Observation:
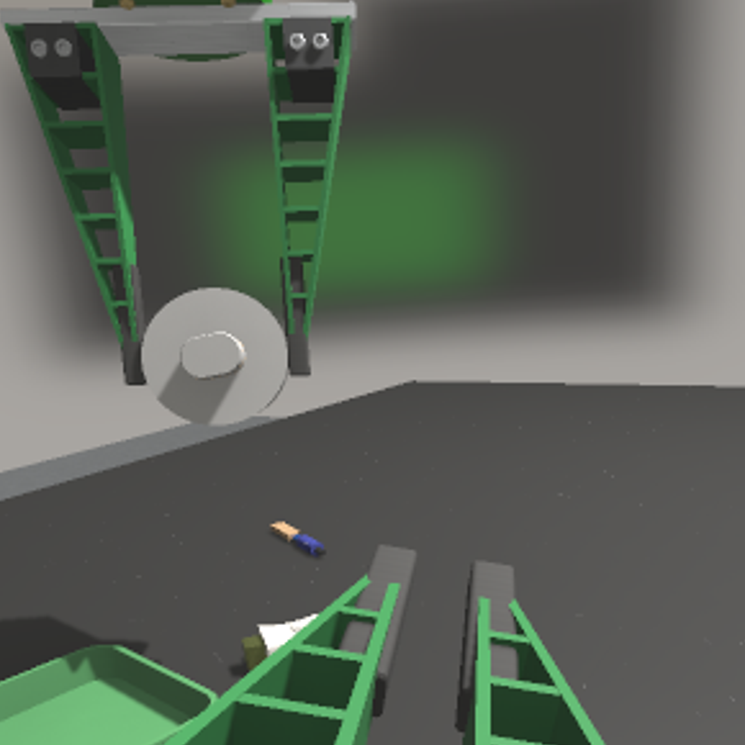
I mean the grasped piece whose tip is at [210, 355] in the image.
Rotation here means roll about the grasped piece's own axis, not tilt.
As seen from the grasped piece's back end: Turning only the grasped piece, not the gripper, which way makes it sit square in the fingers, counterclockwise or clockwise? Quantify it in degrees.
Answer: 8 degrees counterclockwise
